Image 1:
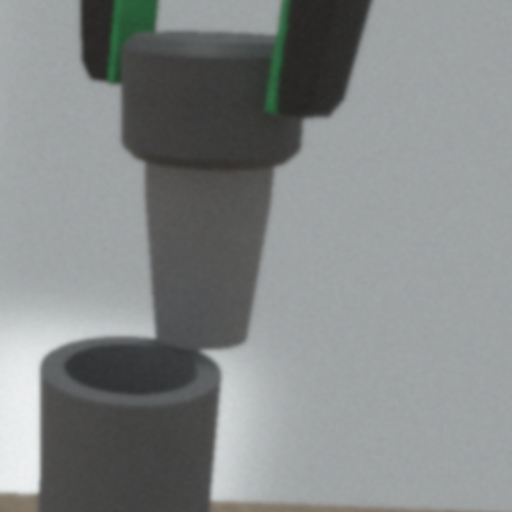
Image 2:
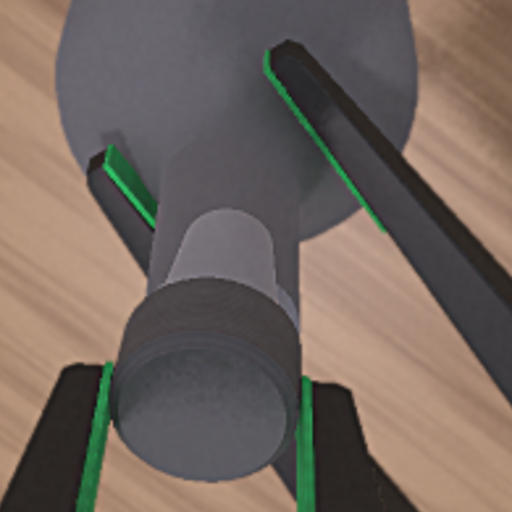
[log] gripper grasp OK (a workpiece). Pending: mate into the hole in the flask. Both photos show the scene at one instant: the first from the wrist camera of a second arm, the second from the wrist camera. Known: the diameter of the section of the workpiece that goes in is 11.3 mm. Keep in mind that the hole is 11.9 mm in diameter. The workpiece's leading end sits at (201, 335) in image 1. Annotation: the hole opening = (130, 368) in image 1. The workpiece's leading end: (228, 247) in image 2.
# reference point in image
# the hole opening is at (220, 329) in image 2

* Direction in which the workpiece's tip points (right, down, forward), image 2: [0.08, -0.53, 0.84]
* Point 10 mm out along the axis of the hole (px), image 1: (136, 257)
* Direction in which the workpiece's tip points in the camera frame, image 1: [-0.03, 0.90, 0.43]
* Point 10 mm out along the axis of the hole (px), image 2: (216, 392)

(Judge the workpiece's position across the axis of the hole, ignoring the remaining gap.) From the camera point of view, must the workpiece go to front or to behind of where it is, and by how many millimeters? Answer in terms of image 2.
To behind, 10.3 mm

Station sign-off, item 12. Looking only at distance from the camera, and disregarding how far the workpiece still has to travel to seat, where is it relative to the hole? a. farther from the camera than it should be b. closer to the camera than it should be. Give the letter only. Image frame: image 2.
b
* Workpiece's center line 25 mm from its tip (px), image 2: (203, 407)

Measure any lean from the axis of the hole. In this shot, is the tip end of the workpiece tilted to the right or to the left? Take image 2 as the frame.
It's tilted to the right.

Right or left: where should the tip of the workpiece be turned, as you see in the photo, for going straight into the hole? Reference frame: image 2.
left

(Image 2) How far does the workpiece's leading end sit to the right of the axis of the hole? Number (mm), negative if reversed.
0.2
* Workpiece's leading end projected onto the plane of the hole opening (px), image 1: (200, 339)
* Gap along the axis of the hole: 0.4 mm

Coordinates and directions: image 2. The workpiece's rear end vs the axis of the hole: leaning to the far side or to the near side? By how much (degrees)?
Near side, 1 deg
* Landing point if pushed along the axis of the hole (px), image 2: (228, 245)

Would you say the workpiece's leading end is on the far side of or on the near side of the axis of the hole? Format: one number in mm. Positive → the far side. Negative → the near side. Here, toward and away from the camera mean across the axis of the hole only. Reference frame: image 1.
8.2

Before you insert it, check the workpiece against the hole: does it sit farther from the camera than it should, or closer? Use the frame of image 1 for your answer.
Farther
